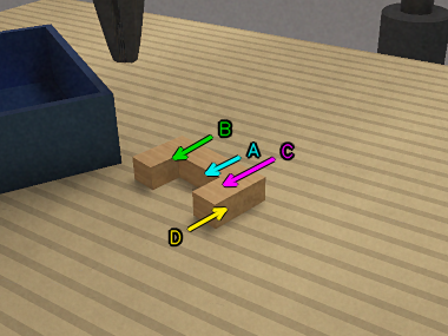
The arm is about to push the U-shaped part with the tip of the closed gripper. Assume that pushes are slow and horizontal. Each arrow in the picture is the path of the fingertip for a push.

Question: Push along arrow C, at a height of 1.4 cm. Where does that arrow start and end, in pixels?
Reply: From [272, 159] to [225, 184]

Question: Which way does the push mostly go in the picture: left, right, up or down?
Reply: left

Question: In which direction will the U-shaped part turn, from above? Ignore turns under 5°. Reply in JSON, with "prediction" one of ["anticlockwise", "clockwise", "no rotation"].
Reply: {"prediction": "clockwise"}
